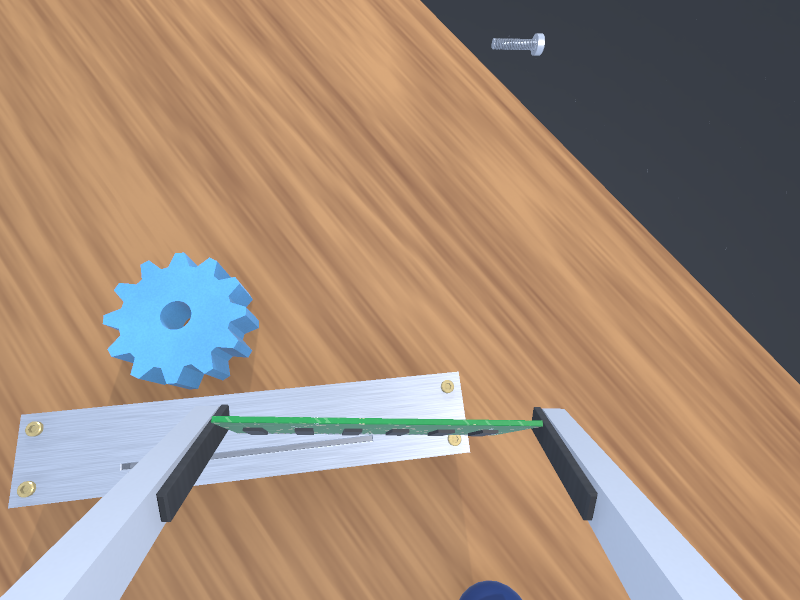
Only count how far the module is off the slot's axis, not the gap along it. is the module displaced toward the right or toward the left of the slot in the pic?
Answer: toward the right
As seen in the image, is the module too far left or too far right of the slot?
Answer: Too far right
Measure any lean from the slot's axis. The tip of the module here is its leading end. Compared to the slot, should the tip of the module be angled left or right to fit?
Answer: Right.
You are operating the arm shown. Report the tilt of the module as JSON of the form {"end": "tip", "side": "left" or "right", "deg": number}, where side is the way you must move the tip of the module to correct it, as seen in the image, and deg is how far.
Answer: {"end": "tip", "side": "right", "deg": 5.5}
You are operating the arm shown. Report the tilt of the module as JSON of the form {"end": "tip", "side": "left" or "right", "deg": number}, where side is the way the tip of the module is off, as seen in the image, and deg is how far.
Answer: {"end": "tip", "side": "left", "deg": 5.5}
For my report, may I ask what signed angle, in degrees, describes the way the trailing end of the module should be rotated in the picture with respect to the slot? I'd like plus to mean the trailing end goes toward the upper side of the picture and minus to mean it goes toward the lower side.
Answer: -4.2°
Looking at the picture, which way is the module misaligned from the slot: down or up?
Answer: Up
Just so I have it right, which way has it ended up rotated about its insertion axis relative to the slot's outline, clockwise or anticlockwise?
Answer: Clockwise
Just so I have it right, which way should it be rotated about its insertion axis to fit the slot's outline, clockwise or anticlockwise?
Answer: Anticlockwise
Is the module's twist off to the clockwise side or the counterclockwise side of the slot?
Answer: clockwise
